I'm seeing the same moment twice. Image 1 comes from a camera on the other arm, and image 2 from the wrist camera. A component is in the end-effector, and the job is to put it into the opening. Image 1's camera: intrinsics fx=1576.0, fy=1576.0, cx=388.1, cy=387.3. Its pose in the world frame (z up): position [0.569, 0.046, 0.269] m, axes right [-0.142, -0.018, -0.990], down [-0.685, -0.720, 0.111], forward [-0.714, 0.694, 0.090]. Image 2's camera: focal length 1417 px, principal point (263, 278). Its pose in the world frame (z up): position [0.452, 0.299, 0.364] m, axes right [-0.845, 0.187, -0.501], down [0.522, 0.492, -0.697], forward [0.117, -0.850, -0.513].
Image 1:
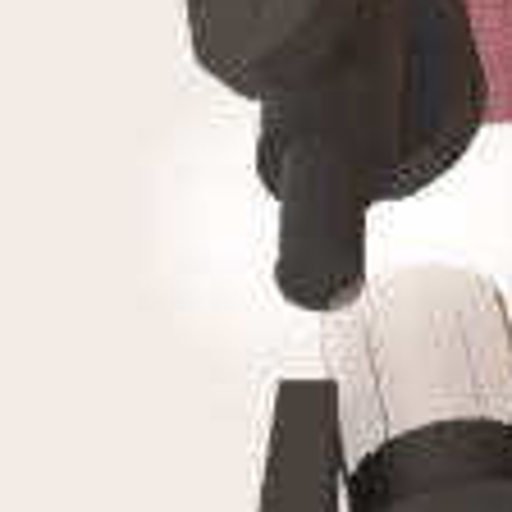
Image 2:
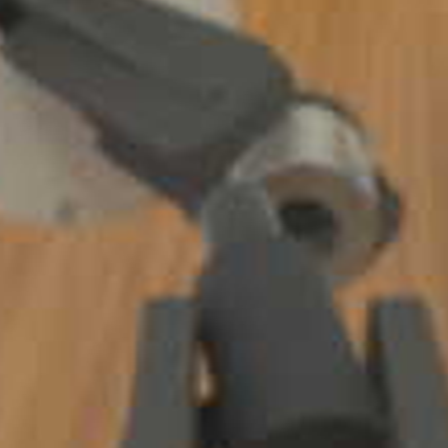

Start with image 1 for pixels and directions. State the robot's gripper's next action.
Swing the component's rear end 9° left and 6° closer to the camera, pivoting on its tip. Shift the component 7.9 mm right and 4.4 mm farther from the camera. Then guide it straight in.
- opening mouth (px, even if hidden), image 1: (412, 324)
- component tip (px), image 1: (319, 282)
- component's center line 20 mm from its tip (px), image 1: (327, 144)
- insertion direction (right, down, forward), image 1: [0.16, 0.79, -0.59]
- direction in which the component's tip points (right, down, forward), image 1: [-0.01, 0.75, -0.66]
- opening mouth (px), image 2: (303, 233)
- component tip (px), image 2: (235, 212)
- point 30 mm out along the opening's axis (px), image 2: (310, 366)
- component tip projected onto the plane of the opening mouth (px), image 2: (236, 199)
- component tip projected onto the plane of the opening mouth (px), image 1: (325, 312)
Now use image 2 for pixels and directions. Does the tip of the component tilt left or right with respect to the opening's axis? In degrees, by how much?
10° left
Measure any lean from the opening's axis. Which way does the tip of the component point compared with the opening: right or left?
Left
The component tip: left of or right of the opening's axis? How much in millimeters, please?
7.8 mm left
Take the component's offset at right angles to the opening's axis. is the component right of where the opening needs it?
no
